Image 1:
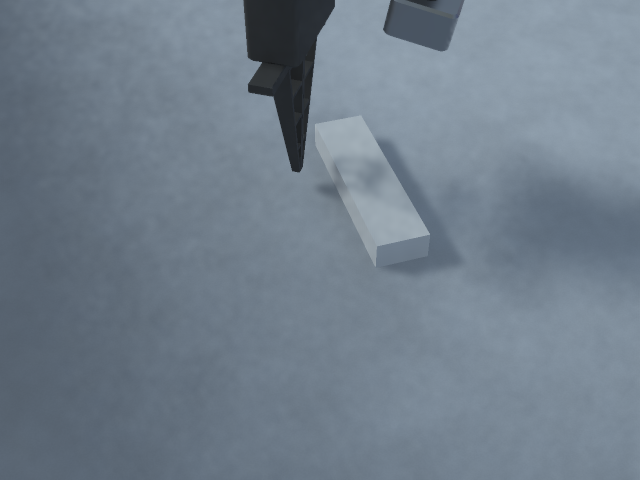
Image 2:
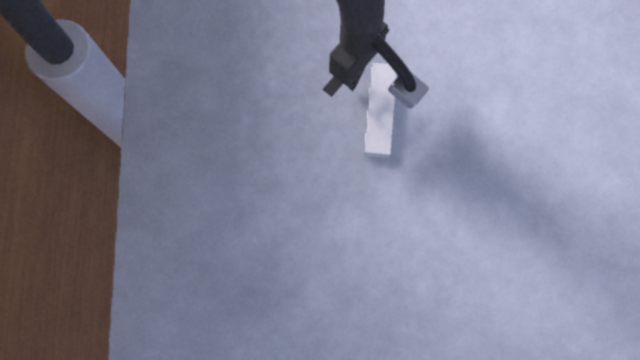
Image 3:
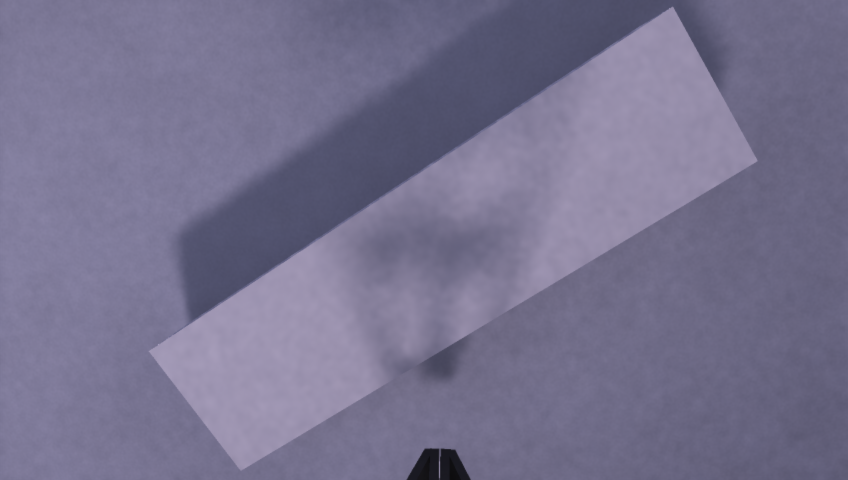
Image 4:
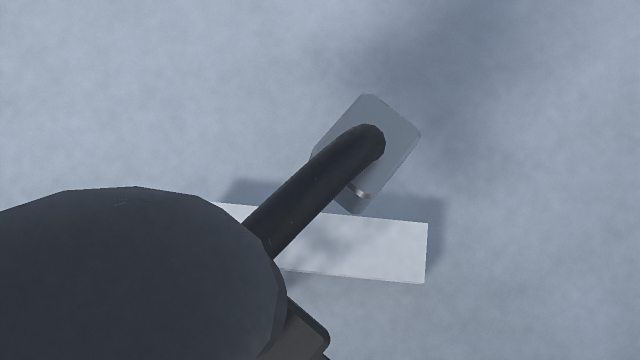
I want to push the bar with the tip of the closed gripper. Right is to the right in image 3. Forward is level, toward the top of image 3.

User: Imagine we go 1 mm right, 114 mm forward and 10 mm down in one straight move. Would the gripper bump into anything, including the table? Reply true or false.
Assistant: true
